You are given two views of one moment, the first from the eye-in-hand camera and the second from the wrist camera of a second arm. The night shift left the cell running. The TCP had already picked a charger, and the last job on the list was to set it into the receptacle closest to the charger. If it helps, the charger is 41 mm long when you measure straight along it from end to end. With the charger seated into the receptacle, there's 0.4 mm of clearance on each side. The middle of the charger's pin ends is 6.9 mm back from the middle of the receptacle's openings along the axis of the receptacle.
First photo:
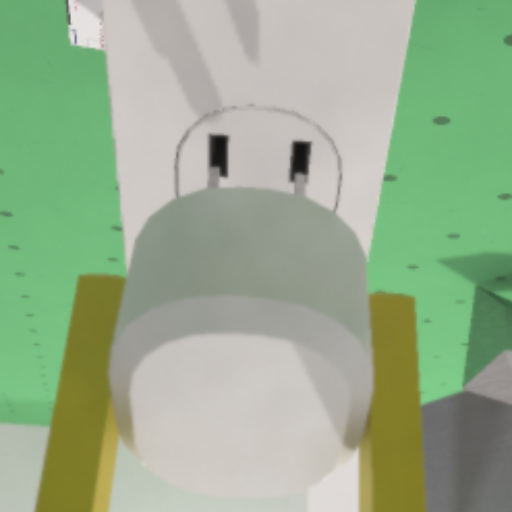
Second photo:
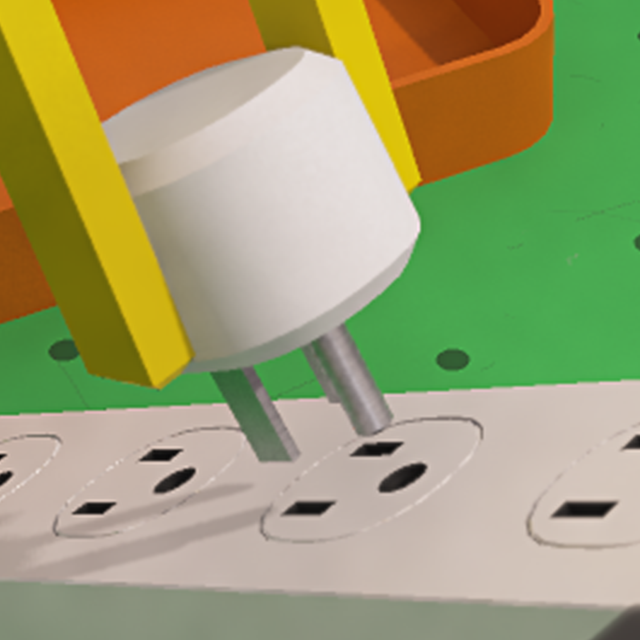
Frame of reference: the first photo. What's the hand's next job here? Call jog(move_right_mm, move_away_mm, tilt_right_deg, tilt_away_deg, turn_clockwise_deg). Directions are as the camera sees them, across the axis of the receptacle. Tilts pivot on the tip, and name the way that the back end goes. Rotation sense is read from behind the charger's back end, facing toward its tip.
jog(0.1, -0.1, 0, 0, 0)
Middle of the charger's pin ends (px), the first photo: [255, 213]
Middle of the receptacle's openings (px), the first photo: [257, 186]
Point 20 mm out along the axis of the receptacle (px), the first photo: [252, 270]
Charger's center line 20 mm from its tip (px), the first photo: [248, 304]
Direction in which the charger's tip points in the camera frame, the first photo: [0.00, -0.75, 0.66]
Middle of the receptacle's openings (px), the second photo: [370, 478]
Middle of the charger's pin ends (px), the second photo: [344, 429]
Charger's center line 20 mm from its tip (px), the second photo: [264, 280]
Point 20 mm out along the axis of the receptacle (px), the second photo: [292, 332]
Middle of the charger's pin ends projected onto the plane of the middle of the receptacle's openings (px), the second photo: [370, 478]
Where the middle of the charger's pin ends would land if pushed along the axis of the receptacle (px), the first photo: [257, 186]
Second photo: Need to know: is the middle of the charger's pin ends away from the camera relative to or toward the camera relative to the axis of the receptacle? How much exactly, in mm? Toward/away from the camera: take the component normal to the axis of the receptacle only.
Toward, 0.1 mm
